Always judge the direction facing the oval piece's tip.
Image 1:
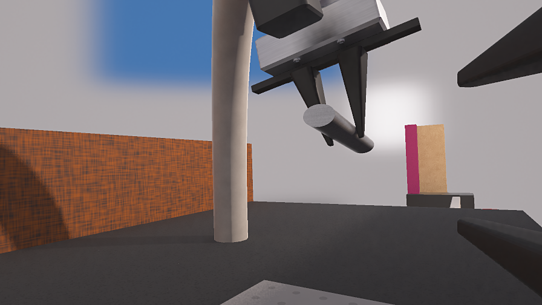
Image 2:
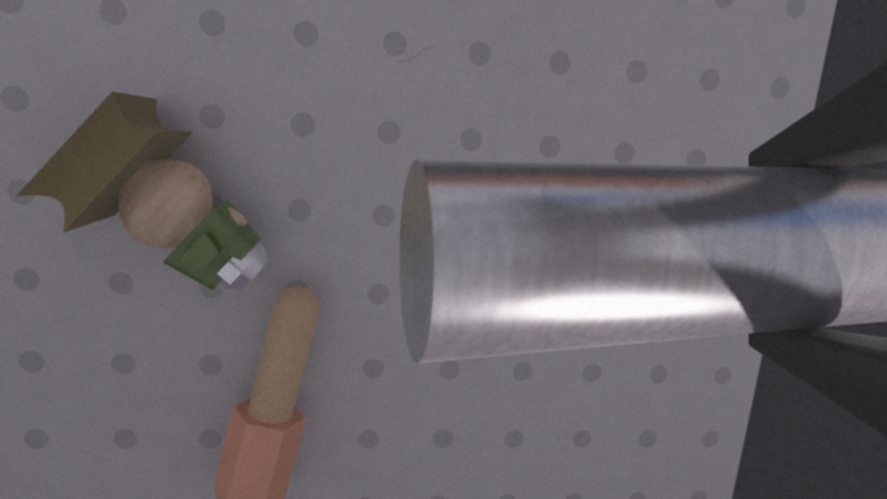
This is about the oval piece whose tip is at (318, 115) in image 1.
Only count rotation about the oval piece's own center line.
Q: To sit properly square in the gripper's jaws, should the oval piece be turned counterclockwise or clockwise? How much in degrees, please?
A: Counterclockwise, 11.7°
